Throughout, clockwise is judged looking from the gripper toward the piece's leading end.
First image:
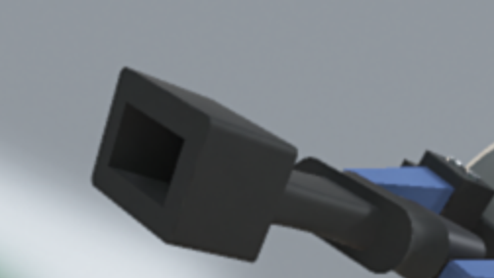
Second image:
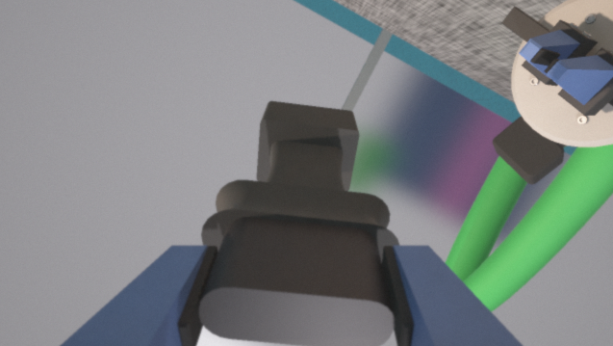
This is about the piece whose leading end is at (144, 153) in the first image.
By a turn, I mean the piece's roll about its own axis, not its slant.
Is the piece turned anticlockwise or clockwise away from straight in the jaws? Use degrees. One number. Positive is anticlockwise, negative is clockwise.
-7
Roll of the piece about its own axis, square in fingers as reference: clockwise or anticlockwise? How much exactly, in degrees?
7° clockwise
